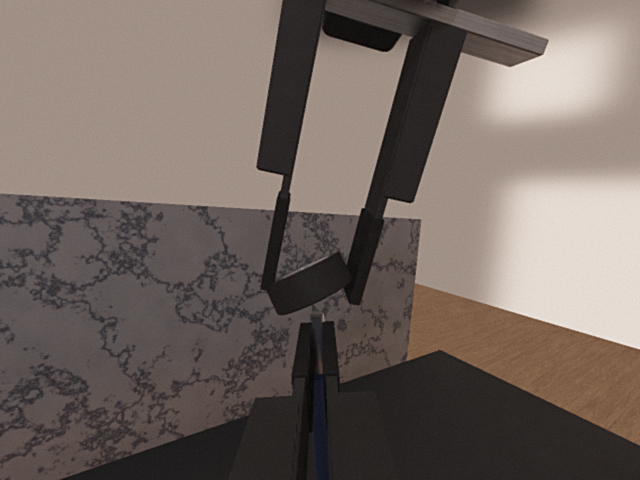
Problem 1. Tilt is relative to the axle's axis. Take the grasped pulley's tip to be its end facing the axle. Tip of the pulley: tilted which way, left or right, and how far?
21.2° to the right
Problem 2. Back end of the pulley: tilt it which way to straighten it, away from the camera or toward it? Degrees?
Toward the camera, 6.1°
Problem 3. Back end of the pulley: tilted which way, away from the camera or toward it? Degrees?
Away from the camera, 6.1°
